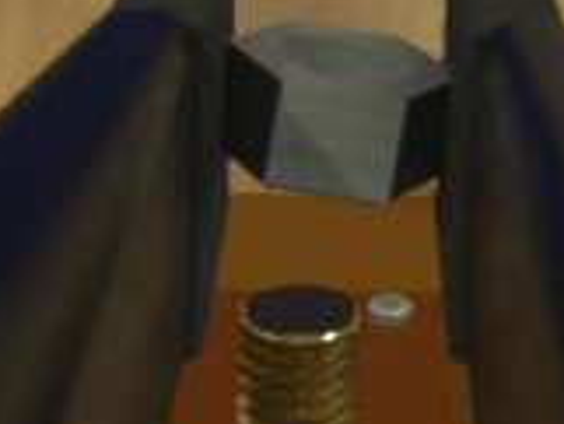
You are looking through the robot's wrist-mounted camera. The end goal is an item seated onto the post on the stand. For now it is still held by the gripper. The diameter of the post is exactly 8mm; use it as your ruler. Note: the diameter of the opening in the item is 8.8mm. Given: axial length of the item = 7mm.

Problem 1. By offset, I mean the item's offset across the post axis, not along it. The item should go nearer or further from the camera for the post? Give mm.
Further, 2.6 mm.
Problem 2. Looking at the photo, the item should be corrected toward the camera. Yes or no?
No
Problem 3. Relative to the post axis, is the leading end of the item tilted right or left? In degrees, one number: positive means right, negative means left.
-8
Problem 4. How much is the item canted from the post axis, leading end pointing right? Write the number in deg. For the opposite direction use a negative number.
-8
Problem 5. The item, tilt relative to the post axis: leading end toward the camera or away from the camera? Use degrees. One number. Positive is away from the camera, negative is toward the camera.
-1
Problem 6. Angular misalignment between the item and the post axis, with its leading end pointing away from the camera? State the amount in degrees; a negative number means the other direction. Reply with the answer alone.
-1
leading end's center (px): (327, 160)
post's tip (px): (300, 308)
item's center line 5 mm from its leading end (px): (340, 85)
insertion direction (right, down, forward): [-0.06, 0.98, 0.17]
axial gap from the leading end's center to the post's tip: 11.1 mm
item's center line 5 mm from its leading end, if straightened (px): (330, 84)
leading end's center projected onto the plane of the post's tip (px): (320, 326)
